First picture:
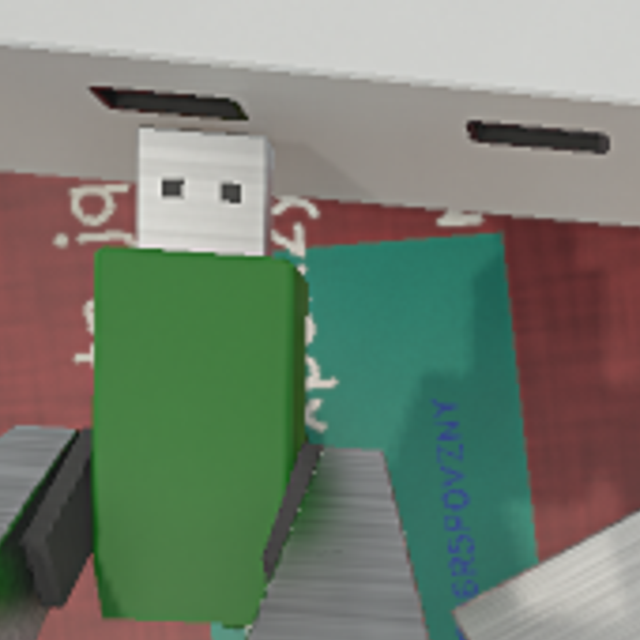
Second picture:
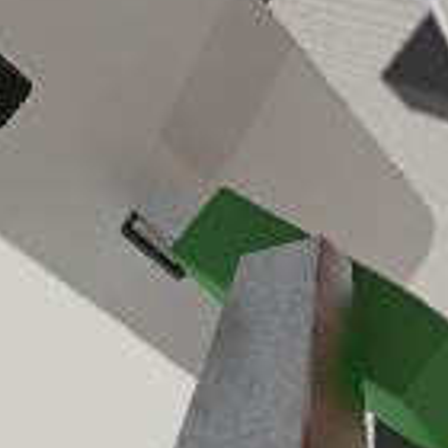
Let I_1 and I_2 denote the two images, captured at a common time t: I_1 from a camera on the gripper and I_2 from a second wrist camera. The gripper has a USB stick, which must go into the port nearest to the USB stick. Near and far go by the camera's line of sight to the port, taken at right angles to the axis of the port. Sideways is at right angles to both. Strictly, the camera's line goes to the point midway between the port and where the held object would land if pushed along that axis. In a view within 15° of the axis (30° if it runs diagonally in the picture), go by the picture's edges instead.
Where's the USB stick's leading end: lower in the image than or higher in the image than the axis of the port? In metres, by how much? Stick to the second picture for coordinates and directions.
higher, 0.002 m

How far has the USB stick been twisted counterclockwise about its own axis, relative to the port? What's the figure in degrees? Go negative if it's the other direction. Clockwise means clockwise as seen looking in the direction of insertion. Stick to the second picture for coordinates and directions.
-2.9

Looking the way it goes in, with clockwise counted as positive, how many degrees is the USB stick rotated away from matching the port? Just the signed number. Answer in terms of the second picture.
+2.9

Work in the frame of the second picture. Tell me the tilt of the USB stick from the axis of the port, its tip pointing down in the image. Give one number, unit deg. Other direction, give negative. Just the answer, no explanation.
+1.1

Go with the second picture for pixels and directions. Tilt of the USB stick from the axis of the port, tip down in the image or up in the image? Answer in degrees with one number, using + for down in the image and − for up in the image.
+1.1

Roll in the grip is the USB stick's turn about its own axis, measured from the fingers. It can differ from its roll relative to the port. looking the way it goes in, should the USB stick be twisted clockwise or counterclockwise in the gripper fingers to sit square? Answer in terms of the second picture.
counterclockwise

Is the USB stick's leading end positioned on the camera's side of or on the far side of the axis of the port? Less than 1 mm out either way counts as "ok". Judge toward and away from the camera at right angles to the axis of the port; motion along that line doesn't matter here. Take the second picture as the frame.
camera's side

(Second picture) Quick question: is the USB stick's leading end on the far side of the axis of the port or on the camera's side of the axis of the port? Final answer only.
camera's side

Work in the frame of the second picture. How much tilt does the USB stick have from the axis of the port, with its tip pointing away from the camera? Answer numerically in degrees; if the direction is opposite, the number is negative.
+1.3
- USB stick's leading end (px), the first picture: x=207, y=137
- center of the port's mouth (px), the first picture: x=170, y=103
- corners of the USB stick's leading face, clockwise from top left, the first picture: x=137, y=124, x=267, y=135, x=274, y=149, x=149, y=139
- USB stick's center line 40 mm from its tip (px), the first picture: x=200, y=549
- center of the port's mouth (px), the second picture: x=165, y=237
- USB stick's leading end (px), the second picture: x=172, y=220
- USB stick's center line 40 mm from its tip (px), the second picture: x=408, y=368
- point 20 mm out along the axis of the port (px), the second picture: x=270, y=308
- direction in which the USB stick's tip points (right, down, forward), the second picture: [-0.66, -0.39, 0.64]
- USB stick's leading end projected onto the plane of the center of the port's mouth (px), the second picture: x=160, y=213
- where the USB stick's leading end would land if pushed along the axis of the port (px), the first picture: x=208, y=113

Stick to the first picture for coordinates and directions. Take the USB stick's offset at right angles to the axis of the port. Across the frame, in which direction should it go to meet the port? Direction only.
left

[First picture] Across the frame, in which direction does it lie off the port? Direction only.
right
